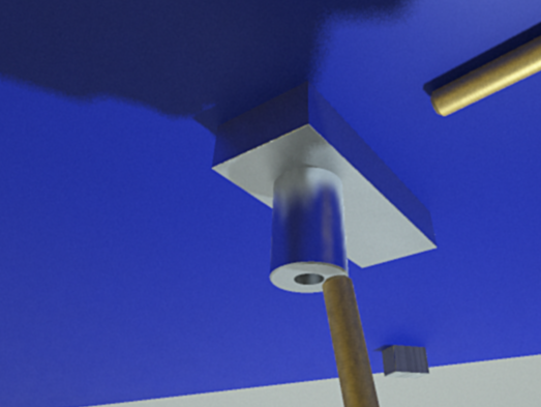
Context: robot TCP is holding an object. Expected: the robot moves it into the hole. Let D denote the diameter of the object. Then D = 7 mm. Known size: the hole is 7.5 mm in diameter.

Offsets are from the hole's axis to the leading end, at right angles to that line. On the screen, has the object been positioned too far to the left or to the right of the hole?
It has been positioned too far to the right.
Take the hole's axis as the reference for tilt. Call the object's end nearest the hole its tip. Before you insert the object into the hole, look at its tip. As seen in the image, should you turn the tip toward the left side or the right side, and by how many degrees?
The right side, 8.7 degrees
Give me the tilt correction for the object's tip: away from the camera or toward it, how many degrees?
Away from the camera, 6.2°
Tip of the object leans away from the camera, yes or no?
No
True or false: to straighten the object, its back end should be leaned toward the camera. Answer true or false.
true
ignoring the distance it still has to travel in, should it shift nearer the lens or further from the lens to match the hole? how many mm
further from the lens, 5.2 mm
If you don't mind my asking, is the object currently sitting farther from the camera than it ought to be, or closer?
closer
